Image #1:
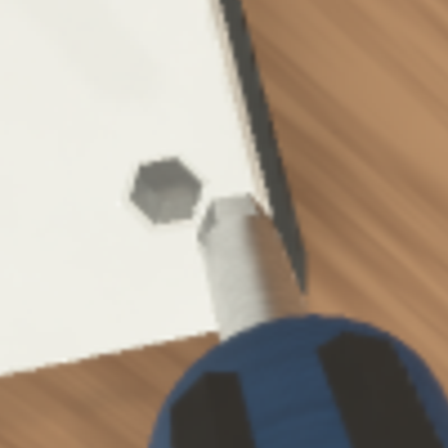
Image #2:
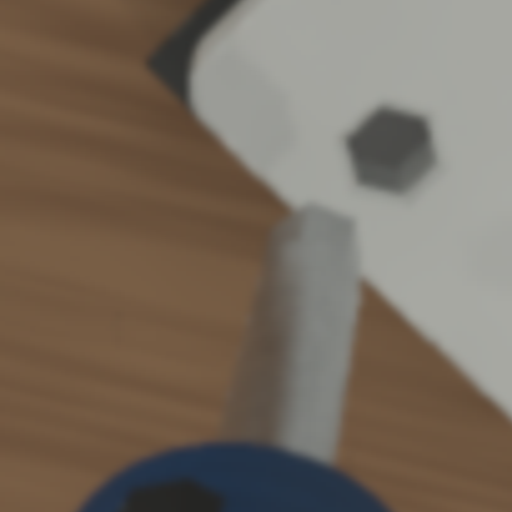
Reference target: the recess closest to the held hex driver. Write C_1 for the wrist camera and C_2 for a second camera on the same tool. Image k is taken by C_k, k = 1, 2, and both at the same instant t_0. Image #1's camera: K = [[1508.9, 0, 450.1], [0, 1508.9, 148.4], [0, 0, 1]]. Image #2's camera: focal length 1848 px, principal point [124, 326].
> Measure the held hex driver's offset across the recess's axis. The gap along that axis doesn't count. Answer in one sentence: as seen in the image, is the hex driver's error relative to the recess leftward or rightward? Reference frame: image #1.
Its error is rightward.

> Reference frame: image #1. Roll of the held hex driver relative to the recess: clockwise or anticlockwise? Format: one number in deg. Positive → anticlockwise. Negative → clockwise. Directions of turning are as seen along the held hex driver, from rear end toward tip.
-6

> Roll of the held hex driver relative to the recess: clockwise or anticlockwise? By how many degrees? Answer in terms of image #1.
clockwise, 6°

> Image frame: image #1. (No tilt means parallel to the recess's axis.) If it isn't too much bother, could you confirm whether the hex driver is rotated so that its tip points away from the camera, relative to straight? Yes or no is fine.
Yes

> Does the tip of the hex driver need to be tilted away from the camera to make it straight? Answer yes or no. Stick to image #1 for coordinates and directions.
no

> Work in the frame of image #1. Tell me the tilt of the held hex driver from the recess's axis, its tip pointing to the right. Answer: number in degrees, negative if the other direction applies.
-8

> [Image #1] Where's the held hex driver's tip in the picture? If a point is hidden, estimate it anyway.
[234, 226]

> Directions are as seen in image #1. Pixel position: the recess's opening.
[165, 194]

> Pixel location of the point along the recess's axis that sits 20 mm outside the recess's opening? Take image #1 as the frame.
[148, 248]

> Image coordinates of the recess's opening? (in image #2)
[392, 153]

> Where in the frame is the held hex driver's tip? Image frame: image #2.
[317, 244]

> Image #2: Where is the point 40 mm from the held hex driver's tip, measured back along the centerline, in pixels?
[275, 447]

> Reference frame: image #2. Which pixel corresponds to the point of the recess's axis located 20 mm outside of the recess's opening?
[408, 210]

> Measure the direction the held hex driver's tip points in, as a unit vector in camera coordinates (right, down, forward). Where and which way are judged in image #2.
[0.17, -0.44, 0.88]

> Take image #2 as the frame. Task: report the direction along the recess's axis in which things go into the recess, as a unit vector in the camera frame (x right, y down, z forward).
[0.06, -0.35, 0.93]

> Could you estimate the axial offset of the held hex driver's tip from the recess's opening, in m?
0.0131 m

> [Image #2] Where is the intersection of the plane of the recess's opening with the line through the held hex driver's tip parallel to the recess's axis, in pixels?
[312, 205]

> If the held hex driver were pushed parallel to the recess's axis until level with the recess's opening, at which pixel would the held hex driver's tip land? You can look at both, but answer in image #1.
[240, 192]

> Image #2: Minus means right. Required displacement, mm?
-9.0 mm

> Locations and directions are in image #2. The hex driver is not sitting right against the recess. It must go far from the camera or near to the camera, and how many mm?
Near to the camera, by 3.7 mm.

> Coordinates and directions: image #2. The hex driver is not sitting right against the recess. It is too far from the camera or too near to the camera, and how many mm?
Too far from the camera, by 3.7 mm.
